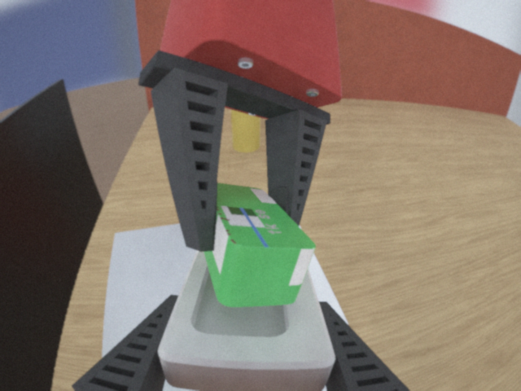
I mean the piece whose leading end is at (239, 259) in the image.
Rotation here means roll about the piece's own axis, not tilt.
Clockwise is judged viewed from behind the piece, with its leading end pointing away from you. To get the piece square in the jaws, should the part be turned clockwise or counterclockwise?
Counterclockwise
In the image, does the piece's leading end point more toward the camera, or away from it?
Away
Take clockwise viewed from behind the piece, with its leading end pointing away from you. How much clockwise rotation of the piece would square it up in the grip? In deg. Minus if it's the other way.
-19
